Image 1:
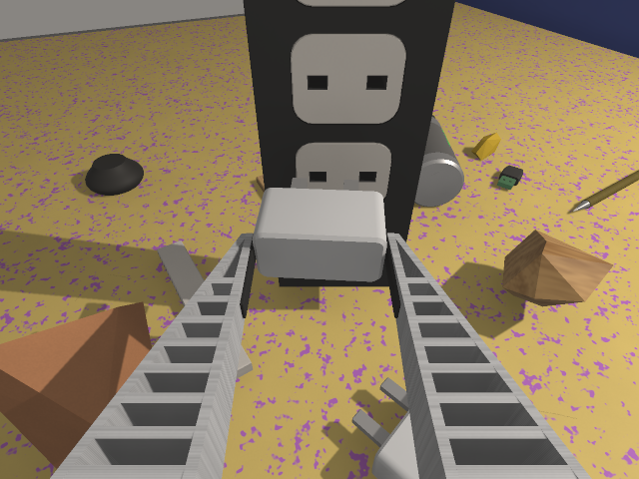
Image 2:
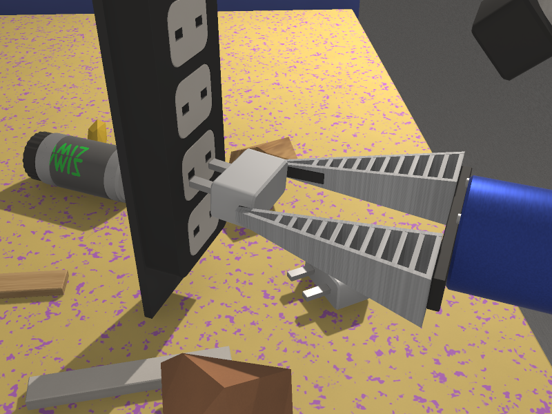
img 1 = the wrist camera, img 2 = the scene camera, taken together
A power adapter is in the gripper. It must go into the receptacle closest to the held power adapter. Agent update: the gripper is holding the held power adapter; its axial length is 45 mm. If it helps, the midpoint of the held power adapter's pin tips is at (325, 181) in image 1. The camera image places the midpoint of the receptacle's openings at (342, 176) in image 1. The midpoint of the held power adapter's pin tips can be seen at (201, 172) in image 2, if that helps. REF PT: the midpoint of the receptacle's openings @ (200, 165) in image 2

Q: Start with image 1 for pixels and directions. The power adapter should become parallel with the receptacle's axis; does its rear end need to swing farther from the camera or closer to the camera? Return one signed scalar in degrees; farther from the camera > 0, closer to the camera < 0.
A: -4
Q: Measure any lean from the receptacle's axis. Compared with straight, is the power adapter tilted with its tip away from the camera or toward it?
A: It's tilted with its tip toward the camera.
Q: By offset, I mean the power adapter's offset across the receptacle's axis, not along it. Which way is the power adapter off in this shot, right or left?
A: It's off to the left.
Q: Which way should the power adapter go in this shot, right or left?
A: It should go right.
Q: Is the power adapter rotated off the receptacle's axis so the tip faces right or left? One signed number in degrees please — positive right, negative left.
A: 4
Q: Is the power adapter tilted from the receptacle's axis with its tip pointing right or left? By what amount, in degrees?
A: 4° right
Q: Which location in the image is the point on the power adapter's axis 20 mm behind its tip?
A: (322, 213)
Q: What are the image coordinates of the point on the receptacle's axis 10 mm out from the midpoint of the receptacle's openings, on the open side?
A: (343, 189)
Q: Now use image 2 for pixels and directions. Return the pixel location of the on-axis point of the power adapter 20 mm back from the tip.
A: (231, 181)
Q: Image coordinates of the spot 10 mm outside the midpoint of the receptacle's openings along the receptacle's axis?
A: (215, 168)
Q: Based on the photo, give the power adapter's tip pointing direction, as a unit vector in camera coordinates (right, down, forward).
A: [-0.91, -0.30, 0.30]
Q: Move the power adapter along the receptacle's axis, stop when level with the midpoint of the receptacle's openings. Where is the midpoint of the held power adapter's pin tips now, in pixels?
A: (193, 170)
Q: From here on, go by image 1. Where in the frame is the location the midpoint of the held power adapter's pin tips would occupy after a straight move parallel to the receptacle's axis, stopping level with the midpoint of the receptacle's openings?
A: (325, 175)
